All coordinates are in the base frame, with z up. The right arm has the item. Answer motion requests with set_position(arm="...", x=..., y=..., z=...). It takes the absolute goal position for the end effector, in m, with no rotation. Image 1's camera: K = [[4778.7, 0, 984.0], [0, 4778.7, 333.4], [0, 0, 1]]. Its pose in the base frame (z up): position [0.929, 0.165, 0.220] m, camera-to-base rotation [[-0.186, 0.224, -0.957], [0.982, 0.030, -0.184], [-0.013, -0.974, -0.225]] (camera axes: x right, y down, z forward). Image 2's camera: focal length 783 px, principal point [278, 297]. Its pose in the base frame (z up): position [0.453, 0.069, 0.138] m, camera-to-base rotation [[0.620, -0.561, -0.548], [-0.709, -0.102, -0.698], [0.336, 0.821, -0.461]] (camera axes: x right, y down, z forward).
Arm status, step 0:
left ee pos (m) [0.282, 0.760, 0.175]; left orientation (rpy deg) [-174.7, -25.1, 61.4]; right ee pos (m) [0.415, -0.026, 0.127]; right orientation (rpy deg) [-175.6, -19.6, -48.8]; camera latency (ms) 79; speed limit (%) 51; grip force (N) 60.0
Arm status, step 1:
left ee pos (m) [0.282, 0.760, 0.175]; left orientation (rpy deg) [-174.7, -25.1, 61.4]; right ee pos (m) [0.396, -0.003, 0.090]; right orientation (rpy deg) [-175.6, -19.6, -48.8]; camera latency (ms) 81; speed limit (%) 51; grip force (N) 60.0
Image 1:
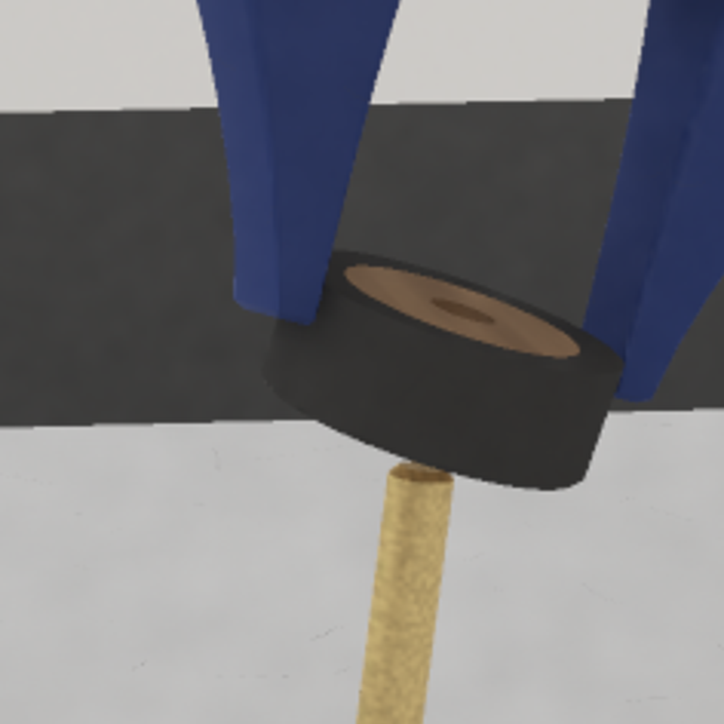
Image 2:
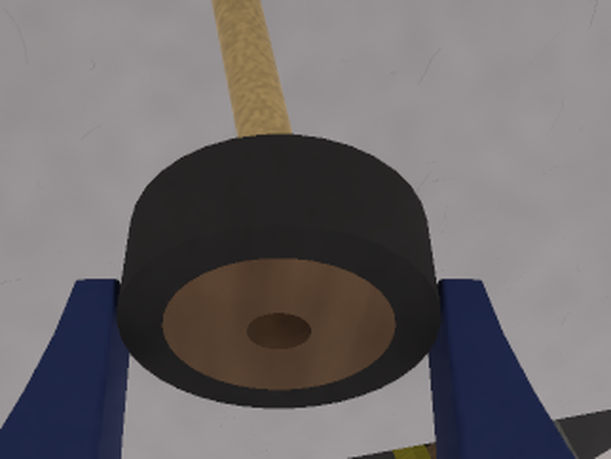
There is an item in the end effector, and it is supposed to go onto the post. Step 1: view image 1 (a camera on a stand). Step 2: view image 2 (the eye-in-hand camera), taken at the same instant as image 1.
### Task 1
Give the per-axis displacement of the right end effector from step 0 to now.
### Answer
[-0.019, 0.023, -0.037]
